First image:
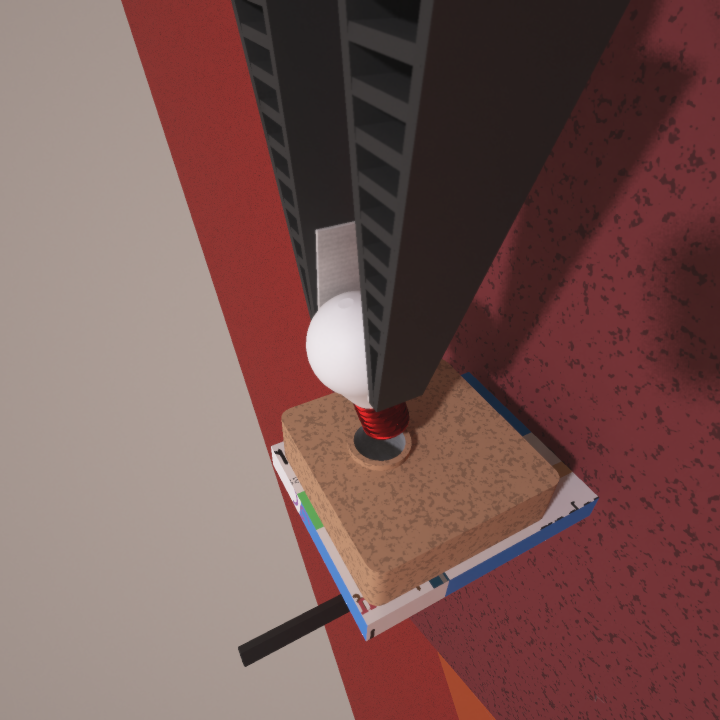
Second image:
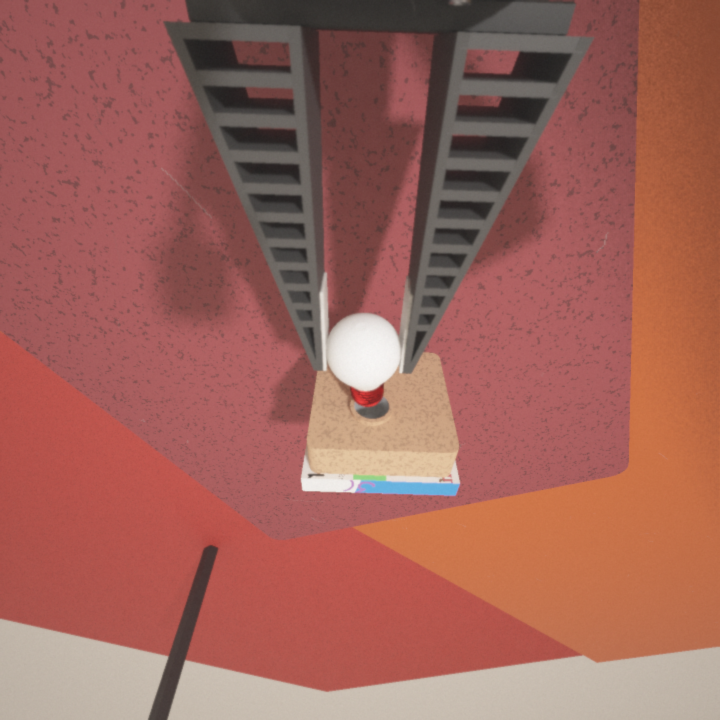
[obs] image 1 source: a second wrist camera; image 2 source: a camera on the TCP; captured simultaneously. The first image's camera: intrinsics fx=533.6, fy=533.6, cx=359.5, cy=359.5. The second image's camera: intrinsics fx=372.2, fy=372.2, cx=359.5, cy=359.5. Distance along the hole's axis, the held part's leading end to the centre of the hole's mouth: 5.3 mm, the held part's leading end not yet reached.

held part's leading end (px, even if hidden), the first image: (386, 421)
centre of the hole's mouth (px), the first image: (379, 440)
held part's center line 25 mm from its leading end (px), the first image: (368, 371)
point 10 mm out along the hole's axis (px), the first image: (381, 420)
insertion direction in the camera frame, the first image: [-0.03, 0.76, 0.65]
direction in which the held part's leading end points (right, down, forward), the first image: [0.25, 0.70, 0.67]
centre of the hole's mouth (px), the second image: (371, 405)
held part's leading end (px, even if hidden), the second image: (367, 392)
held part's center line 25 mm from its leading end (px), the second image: (365, 365)
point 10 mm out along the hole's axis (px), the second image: (372, 391)
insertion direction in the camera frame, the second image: [-0.03, 0.76, 0.65]
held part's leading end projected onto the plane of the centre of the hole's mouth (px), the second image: (367, 400)
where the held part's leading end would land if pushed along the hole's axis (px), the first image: (385, 431)

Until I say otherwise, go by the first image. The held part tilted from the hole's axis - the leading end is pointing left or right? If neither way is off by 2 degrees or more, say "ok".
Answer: right

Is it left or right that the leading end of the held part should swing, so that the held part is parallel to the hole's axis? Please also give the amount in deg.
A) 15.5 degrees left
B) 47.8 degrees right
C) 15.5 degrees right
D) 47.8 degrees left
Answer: A

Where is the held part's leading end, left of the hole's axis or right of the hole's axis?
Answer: right

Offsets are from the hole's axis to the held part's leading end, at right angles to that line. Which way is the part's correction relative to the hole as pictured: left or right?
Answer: Left

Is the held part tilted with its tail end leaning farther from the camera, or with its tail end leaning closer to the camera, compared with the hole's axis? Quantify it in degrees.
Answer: 4.7 degrees closer

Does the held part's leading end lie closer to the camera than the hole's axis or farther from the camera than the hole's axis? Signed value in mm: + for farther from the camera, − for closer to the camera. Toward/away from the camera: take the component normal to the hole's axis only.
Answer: 4

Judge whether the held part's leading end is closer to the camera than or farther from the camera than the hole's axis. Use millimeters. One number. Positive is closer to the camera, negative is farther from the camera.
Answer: -4
